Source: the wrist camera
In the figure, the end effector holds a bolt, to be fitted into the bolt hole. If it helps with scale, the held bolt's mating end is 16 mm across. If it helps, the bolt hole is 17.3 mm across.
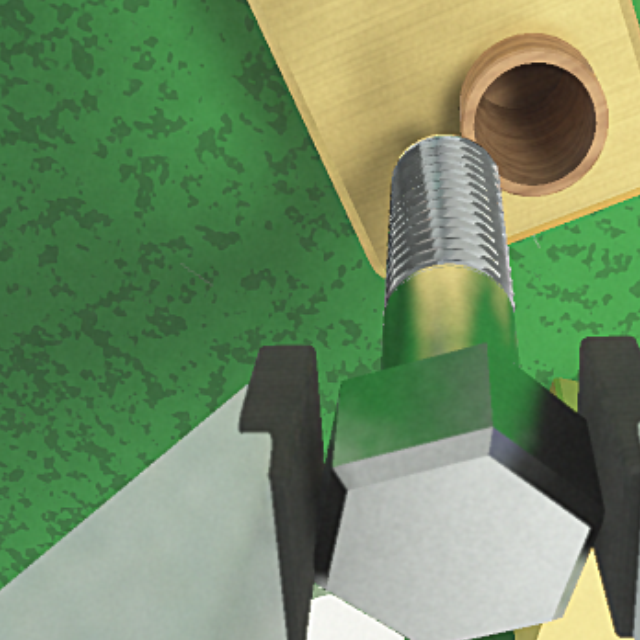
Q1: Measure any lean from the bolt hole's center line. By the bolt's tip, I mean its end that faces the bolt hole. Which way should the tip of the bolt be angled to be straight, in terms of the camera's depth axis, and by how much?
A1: Away from the camera, 8.1°
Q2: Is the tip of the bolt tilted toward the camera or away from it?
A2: toward
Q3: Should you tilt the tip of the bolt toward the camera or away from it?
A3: away
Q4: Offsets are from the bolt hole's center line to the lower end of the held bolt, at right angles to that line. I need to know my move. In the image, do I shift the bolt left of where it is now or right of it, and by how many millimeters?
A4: Right of it, 13.7 mm
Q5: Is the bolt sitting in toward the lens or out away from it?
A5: out
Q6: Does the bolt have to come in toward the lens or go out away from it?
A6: in
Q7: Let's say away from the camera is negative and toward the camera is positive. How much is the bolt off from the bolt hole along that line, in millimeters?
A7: -5.7 mm
